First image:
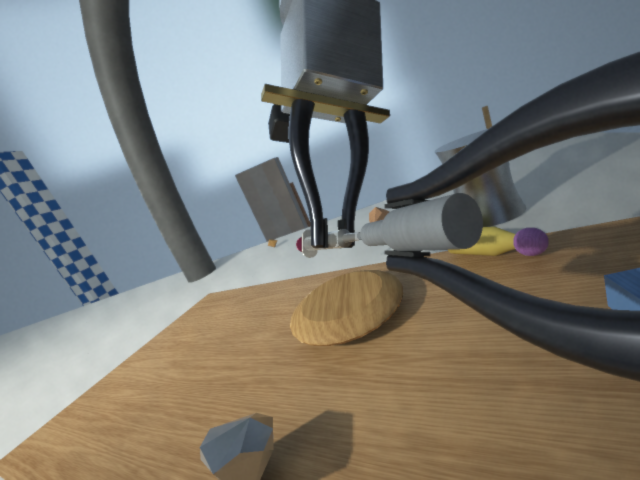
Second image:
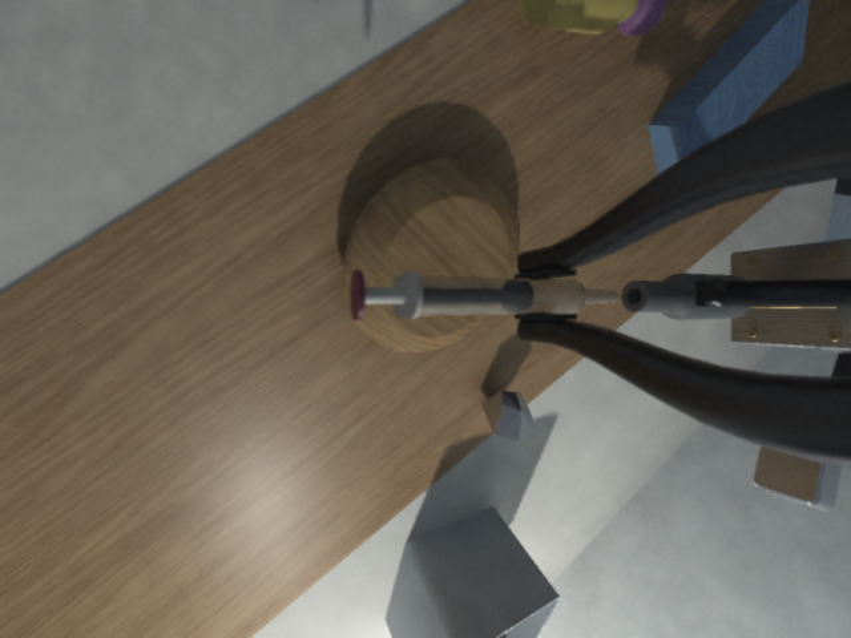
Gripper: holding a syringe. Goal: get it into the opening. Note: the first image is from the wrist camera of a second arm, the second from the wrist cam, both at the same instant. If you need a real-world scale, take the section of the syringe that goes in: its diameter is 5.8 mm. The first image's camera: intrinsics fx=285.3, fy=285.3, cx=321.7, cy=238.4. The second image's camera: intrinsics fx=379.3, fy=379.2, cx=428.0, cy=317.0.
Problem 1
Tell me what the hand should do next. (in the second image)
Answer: It's lined up and straight, so push it straight in.
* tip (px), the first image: [360, 236]
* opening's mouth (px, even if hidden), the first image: [370, 234]
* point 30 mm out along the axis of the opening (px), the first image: [345, 238]
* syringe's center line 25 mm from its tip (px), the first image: [341, 238]
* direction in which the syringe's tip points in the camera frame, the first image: [0.38, -0.07, -0.92]
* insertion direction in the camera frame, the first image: [0.38, -0.07, -0.92]
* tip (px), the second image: [614, 296]
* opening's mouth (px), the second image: [634, 296]
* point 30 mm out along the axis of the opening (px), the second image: [575, 296]
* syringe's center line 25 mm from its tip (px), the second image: [563, 296]
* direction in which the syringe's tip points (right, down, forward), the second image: [0.93, -0.02, 0.38]
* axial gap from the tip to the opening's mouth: 11 mm
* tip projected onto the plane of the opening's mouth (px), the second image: [634, 296]
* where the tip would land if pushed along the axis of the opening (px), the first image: [370, 234]
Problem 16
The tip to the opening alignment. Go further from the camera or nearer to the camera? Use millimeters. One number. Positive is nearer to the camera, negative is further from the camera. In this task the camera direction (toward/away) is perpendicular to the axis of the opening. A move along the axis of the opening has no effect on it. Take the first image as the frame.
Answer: 0
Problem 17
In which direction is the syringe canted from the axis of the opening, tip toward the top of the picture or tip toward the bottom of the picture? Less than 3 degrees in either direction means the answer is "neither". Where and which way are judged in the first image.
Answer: neither
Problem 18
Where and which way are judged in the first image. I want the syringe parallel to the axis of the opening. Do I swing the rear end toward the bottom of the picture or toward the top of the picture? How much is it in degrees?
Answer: 0 degrees
